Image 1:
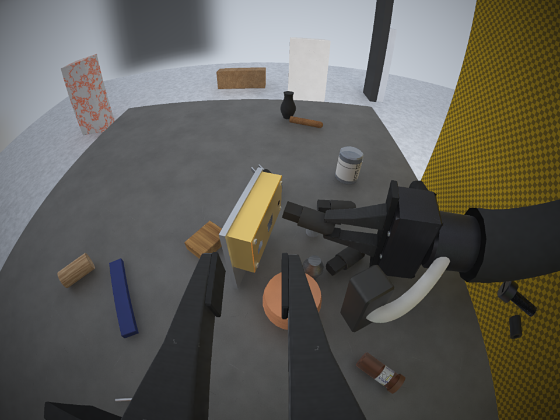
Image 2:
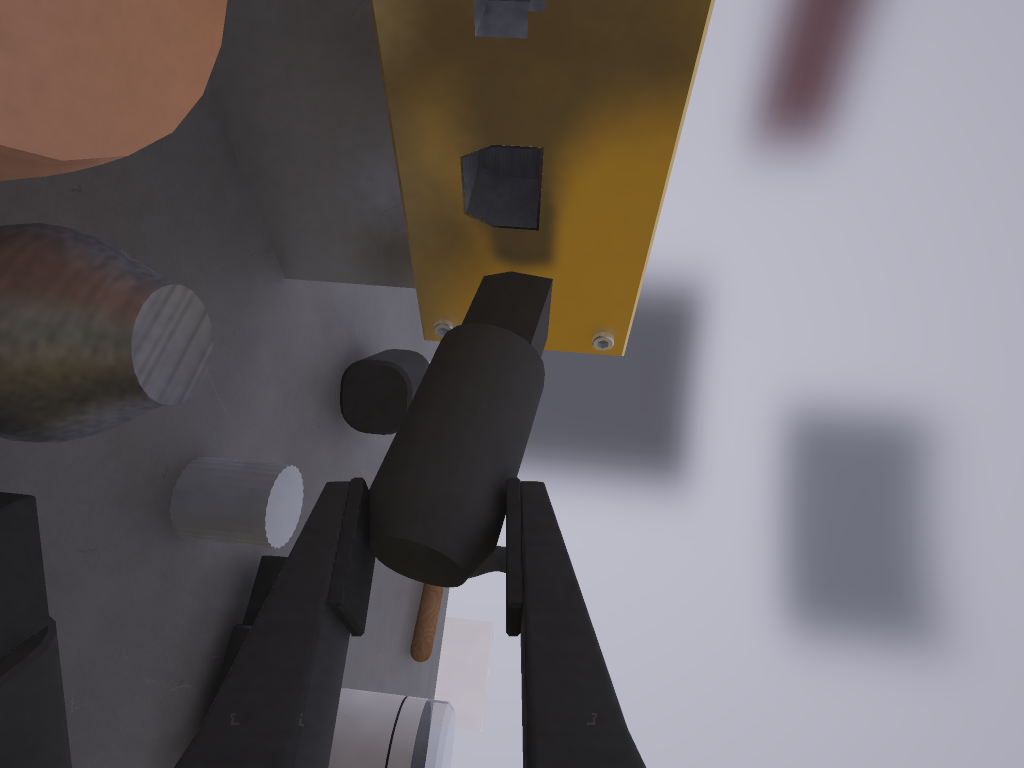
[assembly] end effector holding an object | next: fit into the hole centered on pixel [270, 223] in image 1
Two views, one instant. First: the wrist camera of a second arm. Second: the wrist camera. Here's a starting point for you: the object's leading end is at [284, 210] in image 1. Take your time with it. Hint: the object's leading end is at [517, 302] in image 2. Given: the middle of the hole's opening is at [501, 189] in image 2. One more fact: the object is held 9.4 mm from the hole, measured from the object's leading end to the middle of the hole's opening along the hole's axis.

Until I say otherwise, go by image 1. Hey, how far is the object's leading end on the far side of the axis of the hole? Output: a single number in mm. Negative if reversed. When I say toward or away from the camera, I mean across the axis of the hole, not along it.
8.6

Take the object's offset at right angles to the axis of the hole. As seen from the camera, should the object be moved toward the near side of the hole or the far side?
near

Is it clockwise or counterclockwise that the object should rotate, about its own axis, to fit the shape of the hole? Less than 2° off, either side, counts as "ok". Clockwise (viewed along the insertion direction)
ok

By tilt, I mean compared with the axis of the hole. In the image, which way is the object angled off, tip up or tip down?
Tip up

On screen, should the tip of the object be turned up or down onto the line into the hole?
down

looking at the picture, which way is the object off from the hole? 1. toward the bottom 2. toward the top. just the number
2

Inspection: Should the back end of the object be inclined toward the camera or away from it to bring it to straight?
The back end should be inclined 7° toward the camera.

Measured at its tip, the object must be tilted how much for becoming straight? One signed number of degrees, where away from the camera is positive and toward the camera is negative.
+7°

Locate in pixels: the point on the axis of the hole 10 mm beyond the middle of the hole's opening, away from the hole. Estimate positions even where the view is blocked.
[280, 225]

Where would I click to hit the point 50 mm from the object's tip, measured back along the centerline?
[332, 226]

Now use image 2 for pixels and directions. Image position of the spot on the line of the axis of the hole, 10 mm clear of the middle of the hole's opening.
[494, 223]

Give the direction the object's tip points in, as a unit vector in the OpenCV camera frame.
[0.27, -0.75, 0.60]

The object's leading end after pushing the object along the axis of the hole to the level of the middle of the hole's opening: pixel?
[521, 270]

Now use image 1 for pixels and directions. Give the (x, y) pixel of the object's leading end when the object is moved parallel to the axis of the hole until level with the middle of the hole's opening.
[275, 208]

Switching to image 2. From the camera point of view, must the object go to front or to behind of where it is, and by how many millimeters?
To front, 16.7 mm
